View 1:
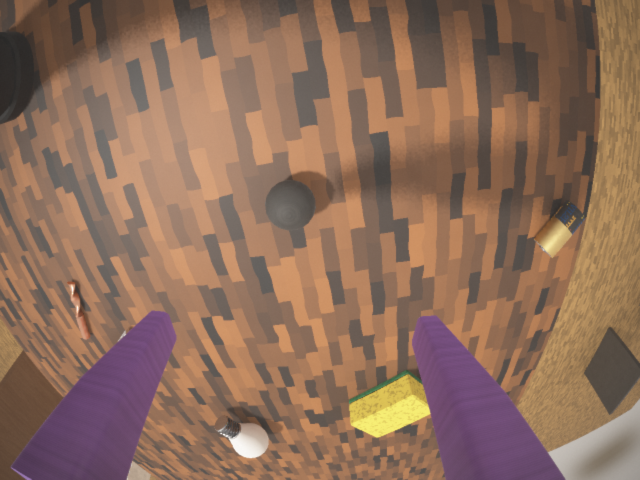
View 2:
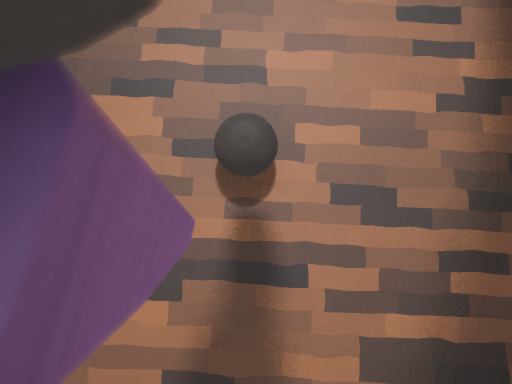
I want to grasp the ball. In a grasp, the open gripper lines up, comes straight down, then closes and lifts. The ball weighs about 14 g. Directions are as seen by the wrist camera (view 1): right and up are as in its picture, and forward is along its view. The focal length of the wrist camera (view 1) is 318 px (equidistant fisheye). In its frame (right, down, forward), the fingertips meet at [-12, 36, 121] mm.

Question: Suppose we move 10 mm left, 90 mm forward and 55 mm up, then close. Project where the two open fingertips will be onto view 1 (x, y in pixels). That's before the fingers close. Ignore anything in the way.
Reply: [215, 212] and [362, 212]

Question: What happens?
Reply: It slips out of the fingers as they lift.

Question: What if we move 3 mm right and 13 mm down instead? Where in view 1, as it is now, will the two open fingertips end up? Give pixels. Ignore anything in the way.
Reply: [182, 354] and [420, 358]

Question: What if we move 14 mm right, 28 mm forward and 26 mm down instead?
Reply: [225, 361] and [421, 361]

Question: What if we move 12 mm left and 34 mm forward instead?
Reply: [180, 307] and [372, 312]

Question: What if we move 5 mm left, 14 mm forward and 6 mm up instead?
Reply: [174, 305] and [394, 310]

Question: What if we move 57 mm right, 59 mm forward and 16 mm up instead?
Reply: [312, 274] and [474, 272]

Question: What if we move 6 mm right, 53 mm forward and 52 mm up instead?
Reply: [221, 211] and [399, 212]

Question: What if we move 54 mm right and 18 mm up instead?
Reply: [300, 287] and [525, 282]

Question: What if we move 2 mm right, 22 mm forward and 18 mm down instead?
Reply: [198, 349] and [404, 353]
